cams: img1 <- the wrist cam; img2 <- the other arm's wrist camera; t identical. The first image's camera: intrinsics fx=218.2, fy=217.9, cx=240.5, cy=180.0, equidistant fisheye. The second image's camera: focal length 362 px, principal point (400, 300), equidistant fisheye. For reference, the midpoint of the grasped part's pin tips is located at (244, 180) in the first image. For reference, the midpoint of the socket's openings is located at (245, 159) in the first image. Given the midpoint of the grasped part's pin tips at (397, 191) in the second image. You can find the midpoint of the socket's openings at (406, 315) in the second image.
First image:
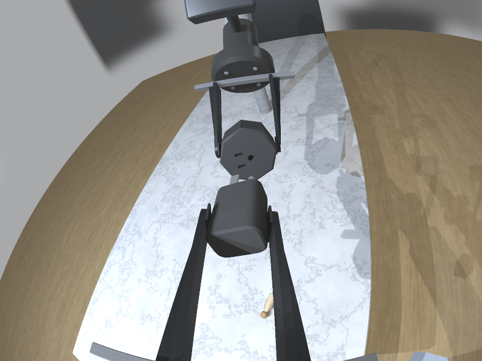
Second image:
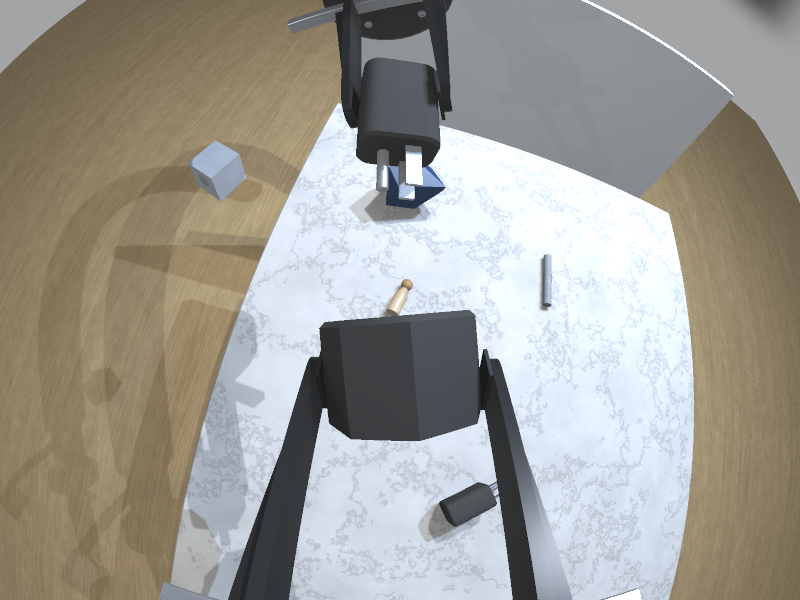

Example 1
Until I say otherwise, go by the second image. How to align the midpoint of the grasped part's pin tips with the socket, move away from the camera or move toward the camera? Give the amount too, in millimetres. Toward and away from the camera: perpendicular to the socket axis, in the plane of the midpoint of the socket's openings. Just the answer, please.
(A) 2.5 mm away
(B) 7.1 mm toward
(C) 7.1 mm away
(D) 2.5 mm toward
A
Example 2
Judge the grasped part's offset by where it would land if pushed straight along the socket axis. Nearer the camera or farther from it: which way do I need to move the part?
Farther from it.
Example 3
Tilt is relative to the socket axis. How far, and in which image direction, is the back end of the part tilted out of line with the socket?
5° to the right
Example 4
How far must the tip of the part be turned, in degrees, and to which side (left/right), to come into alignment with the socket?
5 degrees, right
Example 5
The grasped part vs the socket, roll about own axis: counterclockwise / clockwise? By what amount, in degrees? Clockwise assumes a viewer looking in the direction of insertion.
Counterclockwise, 6 deg
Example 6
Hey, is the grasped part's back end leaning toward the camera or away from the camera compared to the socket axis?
Away
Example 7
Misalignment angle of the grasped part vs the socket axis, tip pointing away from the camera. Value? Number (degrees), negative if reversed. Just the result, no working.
-7
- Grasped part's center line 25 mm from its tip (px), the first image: (241, 201)
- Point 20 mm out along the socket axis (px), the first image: (245, 168)
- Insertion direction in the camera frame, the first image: [0.02, -0.47, 0.88]
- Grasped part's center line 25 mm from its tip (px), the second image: (397, 139)
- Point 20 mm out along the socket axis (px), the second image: (402, 263)
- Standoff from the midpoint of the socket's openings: 47.9 mm
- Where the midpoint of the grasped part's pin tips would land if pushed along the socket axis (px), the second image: (407, 315)
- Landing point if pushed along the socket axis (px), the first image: (244, 157)
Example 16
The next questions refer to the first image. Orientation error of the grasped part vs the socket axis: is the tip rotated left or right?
Right
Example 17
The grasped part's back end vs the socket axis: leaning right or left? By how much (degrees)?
Left, 4 deg
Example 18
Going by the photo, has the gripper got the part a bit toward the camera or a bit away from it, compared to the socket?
A bit toward the camera, 2.4 mm.
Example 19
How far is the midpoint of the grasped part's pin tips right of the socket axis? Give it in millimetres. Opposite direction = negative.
-0.7
